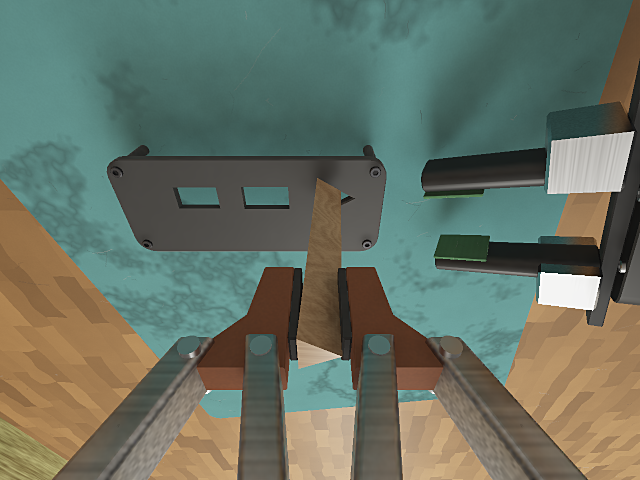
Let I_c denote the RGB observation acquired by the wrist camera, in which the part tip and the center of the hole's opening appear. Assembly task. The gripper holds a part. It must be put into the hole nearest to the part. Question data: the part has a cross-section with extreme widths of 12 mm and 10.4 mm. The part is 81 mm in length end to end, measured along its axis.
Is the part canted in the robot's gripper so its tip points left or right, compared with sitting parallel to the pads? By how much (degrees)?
right, 3 degrees

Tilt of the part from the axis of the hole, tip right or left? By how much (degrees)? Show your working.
Tip at (325,190)
50 mm back along its center line: (319,266)
If it were straight, that would be at (327,266)
The difference has a component of 7.9 px left
At about 3.2 px/mm, that's 7.9 / 3.2 = 2.5 mm
Its rear end leans asin(2.5 / 50) = 3° that way, so its tip points right
Answer: right, 3 degrees

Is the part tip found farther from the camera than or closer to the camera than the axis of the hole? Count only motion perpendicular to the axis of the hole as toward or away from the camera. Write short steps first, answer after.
Tip at (325,190), hole at (334,198)
Gap along the axis ≈ 3.3 mm
Pushed straight in, it lands at (325,187)
Its miss has a component of 11.8 px closer to the camera
Scale that way ≈ 1.95 px/mm
Offset = 11.8 / 1.95 = 6.1 mm
Answer: closer

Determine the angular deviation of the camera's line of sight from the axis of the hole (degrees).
29 degrees

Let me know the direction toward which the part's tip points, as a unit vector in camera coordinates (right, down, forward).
[0.05, -0.60, 0.80]

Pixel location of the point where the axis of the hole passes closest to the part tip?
(334,202)
